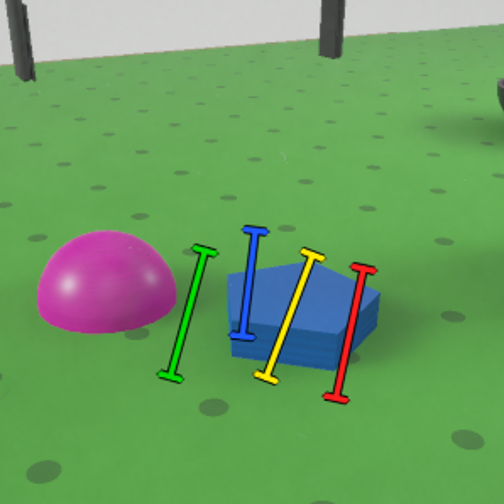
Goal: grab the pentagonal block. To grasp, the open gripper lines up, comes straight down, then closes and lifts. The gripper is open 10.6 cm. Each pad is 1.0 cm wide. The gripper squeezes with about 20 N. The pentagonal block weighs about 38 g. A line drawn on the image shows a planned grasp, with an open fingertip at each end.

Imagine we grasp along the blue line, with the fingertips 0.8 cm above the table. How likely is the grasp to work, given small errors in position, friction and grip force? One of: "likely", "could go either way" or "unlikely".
unlikely
